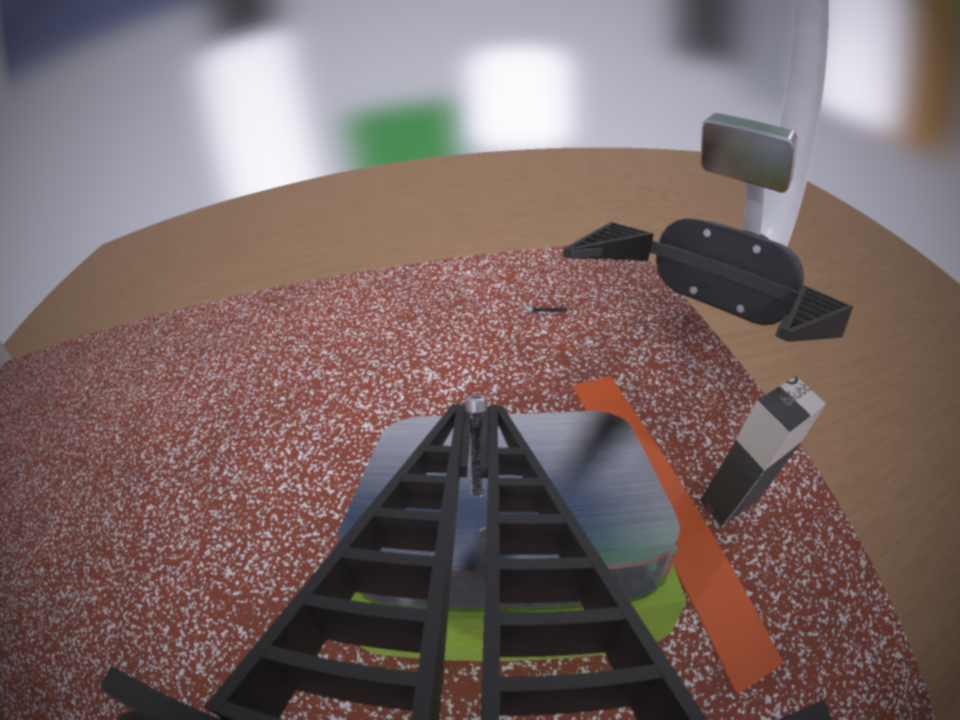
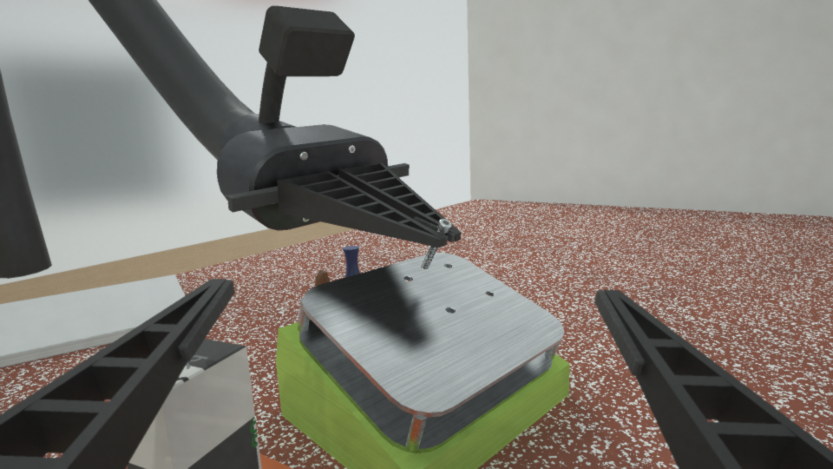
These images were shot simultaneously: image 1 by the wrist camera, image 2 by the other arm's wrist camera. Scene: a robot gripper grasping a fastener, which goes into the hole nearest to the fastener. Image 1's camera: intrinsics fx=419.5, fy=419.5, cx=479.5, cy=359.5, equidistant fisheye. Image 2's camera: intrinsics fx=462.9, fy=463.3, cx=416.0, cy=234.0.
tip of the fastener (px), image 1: x=477, y=495
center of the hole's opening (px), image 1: x=487, y=532
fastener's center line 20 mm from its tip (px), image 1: x=476, y=433
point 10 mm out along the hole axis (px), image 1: x=485, y=509
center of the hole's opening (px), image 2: x=408, y=278
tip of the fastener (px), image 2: x=424, y=267
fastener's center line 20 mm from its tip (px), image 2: x=438, y=239
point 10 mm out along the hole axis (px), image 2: x=411, y=262
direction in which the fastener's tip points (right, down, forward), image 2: [-0.33, 0.74, 0.59]
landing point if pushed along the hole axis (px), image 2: x=420, y=283
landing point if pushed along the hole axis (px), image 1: x=478, y=518

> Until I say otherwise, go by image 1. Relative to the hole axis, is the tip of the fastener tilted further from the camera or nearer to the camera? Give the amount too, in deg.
14.5° nearer

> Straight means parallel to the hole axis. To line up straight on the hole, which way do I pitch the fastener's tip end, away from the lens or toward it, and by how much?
Away from the lens, 14.5°

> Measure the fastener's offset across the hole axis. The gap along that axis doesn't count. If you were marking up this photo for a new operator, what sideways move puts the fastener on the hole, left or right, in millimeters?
Right, 2.3 mm

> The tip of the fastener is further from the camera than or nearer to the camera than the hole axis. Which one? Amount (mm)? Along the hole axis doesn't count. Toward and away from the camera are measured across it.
7.0 mm further

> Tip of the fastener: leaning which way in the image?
Left

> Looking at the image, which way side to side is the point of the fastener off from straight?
Left

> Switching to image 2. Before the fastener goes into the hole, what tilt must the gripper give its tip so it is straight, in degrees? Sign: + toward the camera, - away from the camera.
+11.2°

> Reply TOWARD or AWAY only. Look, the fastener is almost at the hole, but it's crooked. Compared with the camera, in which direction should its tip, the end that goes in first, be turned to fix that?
TOWARD
